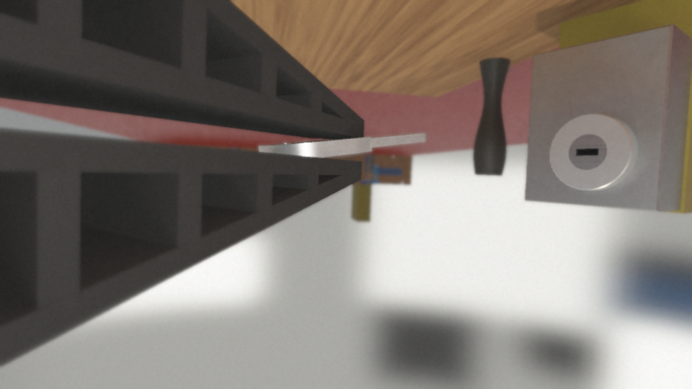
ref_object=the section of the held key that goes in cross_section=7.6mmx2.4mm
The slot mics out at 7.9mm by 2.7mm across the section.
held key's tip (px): [423, 137]
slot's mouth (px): [587, 152]
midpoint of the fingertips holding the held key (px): [336, 149]
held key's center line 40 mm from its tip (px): [292, 150]
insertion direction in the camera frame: [0.80, 0.00, 0.60]
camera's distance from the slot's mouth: 18.0 cm
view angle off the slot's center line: 23 degrees
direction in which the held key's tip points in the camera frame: [0.87, -0.15, 0.47]
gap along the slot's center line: 78.6 mm
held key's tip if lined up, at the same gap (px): [455, 133]
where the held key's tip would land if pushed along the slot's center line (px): [557, 153]

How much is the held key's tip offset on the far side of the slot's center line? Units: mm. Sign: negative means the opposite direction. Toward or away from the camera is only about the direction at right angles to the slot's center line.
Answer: 10.9

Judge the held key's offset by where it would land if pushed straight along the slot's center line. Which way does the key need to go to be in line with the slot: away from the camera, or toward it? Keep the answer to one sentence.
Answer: It needs to go toward the camera.

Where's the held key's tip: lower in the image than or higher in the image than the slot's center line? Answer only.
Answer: lower

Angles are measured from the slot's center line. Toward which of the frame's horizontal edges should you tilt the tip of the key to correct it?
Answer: Toward the bottom edge

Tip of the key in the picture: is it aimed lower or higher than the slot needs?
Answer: higher

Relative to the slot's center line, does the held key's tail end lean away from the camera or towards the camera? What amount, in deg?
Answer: away, 6 degrees
